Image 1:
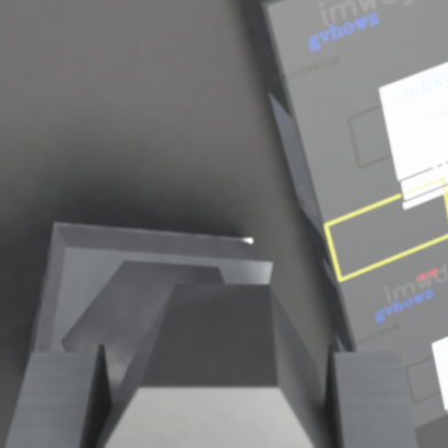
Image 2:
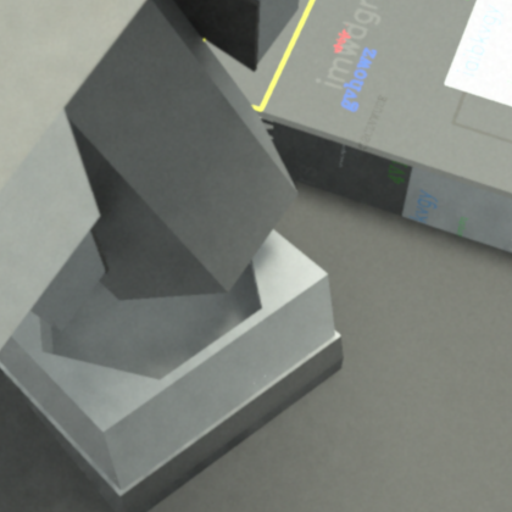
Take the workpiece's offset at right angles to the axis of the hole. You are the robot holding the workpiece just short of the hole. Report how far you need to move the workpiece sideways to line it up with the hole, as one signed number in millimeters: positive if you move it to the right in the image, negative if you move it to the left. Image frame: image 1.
-9.0 mm
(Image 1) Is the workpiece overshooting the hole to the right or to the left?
right
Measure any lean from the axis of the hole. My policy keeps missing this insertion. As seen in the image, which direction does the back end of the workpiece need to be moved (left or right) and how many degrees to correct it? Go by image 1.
Right, 19 degrees
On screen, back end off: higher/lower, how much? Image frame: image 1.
Higher, 6°
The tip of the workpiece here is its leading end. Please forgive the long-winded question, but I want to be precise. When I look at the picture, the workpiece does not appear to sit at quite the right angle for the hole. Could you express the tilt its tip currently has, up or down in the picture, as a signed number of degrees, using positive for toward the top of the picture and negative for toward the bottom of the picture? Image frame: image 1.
-6°
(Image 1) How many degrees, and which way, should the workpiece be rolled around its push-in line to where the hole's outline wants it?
10° clockwise.
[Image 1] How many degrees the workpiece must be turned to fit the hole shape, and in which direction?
10° clockwise
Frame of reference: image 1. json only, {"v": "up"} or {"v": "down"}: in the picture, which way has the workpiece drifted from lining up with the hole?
{"v": "down"}
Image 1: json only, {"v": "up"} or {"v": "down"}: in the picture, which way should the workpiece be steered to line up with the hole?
{"v": "up"}
